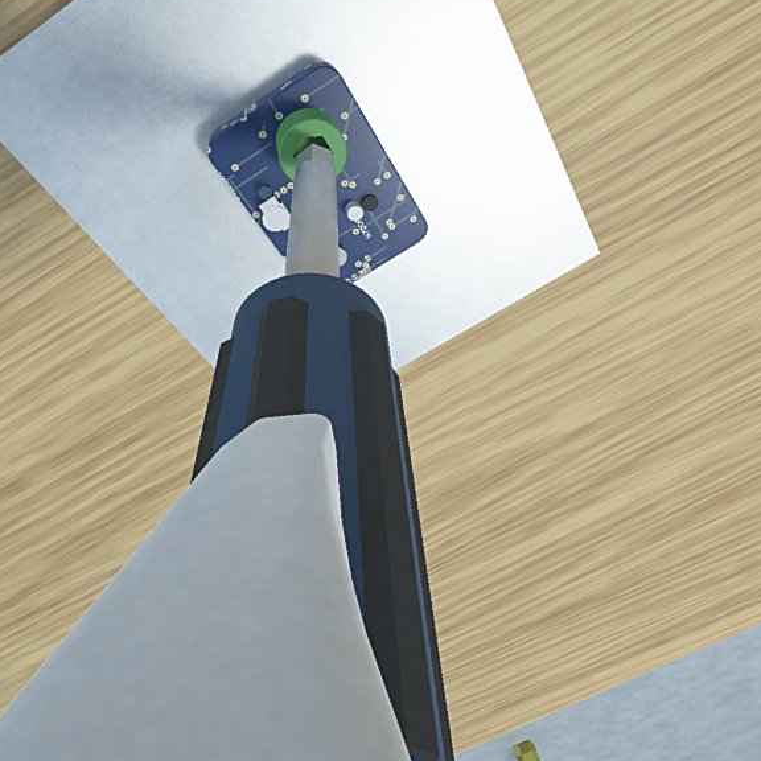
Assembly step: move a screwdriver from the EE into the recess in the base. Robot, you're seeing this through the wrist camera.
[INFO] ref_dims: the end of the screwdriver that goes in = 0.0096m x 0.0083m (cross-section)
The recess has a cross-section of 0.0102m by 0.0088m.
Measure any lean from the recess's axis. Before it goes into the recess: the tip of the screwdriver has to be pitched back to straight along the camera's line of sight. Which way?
Away from the lens
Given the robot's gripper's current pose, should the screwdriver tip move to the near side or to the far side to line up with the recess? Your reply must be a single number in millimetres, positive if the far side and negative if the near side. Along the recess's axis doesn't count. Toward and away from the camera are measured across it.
0.2
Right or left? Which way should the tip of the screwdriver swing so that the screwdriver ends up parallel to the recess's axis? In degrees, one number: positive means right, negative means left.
-9
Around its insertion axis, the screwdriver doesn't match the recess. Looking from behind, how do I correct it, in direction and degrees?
Counter-clockwise by 23°
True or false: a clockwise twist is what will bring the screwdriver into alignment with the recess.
False
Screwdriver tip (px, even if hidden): (315, 161)
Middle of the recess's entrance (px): (313, 154)
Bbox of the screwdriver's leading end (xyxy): [299, 145, 331, 176]
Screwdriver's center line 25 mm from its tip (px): (314, 210)
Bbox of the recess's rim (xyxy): [294, 136, 332, 171]
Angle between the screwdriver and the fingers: 0°
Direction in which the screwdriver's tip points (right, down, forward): [0.00, -0.58, 0.82]
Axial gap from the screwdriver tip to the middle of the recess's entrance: 6.5 mm
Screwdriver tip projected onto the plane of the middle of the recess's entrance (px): (312, 153)
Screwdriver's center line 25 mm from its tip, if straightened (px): (329, 197)
